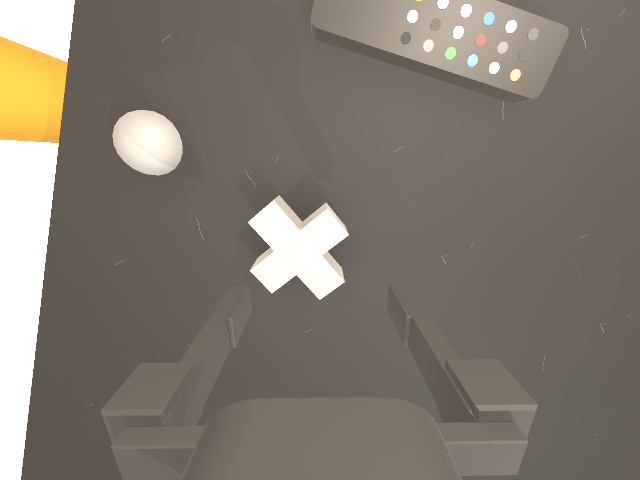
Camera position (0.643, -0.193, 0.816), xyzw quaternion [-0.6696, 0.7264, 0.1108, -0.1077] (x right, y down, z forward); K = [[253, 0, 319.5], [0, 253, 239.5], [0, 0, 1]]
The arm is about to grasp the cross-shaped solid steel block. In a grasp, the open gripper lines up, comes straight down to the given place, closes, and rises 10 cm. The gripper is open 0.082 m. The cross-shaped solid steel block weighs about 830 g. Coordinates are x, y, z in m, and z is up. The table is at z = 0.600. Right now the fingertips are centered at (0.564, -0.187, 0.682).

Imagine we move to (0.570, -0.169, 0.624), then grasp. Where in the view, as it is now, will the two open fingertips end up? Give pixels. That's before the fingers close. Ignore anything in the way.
(246, 256) and (347, 255)

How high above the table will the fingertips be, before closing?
0.024 m

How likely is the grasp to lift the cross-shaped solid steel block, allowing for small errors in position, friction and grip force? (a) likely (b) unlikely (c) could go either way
a
